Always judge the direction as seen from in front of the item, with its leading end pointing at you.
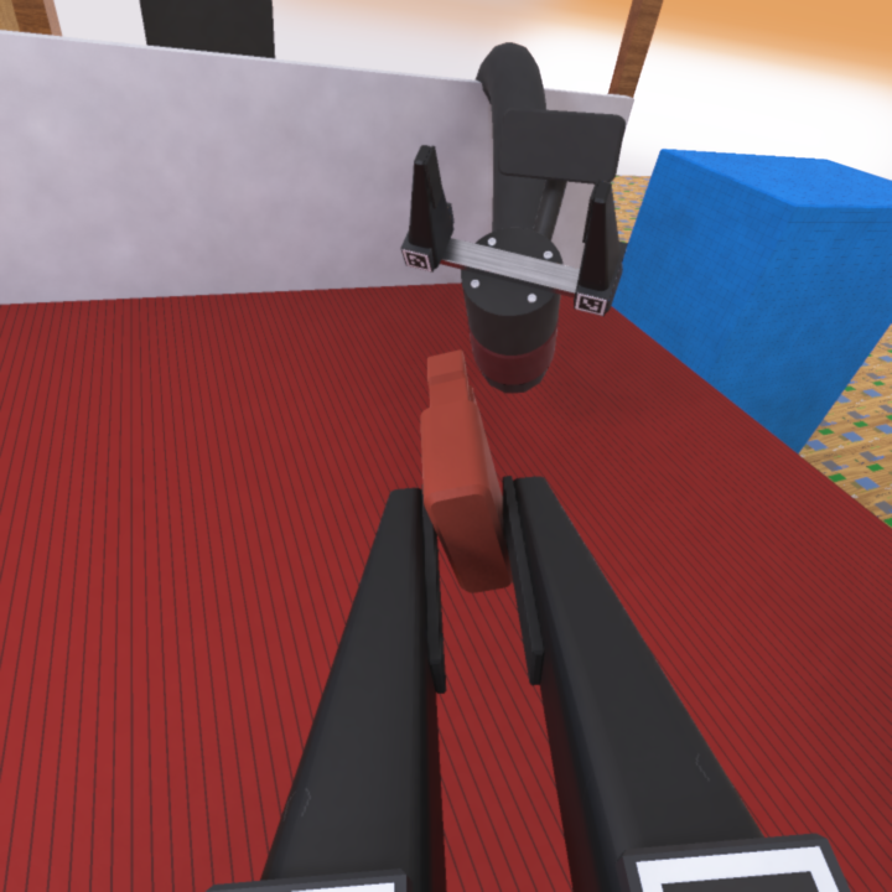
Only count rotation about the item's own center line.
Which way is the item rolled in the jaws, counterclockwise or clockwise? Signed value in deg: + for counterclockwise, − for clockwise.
-9
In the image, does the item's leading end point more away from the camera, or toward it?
away
